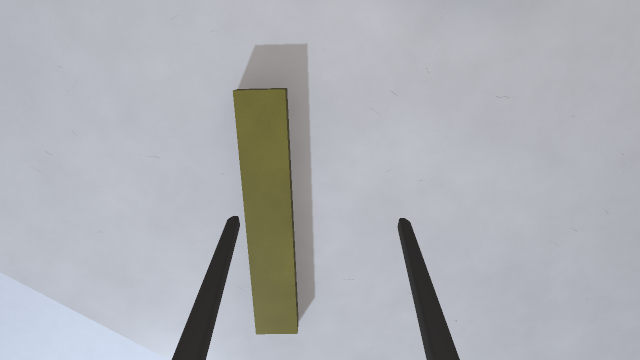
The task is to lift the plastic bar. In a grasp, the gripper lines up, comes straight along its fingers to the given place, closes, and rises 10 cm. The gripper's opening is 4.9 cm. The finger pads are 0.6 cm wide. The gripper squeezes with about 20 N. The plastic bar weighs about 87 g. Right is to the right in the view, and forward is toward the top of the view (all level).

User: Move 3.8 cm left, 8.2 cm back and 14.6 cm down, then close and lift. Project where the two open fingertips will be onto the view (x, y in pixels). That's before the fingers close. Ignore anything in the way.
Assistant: [239, 239] and [303, 239]

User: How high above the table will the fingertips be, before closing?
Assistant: 0.7 cm

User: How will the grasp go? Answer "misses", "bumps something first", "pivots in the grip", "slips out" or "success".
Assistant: success
